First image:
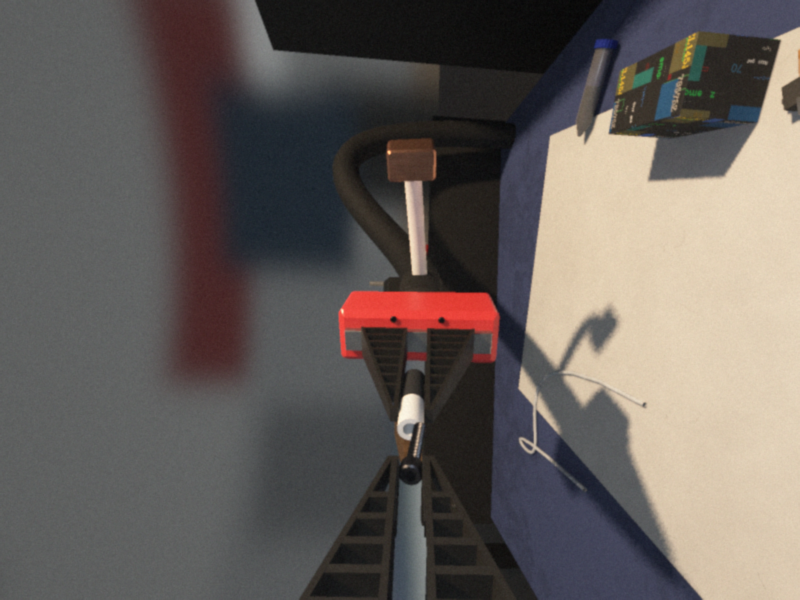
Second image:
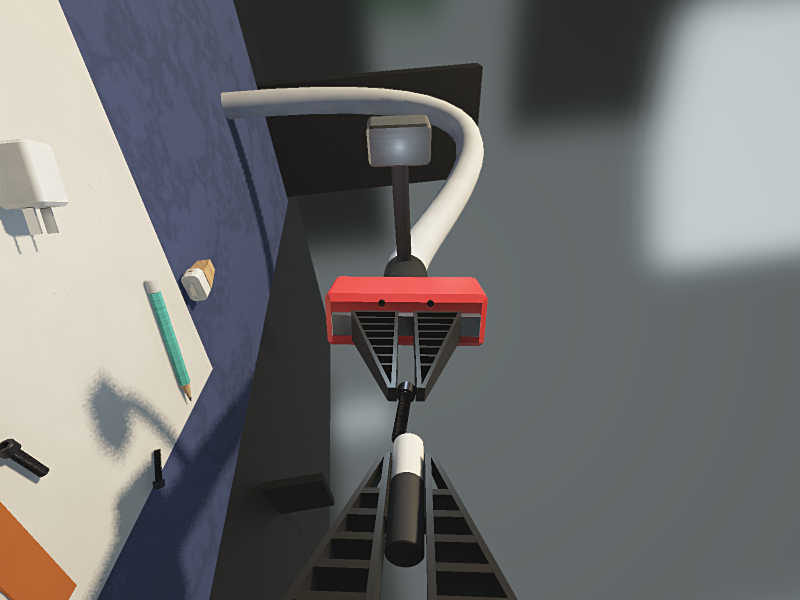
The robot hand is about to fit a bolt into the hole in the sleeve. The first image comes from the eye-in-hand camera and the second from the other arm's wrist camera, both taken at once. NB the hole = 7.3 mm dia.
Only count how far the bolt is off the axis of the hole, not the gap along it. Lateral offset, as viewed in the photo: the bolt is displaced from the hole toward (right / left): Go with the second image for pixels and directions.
Left
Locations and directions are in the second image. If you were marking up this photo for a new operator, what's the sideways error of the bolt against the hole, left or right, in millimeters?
Left, 5 mm
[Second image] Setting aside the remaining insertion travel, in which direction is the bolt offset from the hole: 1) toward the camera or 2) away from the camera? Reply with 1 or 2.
1
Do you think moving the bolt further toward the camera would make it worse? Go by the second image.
Yes
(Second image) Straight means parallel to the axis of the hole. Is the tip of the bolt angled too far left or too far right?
Too far left
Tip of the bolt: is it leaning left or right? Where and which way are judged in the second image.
Left.
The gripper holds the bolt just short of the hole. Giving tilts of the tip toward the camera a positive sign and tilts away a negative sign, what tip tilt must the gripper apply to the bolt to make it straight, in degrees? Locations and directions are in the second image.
+6°
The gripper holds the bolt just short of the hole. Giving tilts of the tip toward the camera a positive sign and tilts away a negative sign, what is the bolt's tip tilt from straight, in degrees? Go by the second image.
-6°
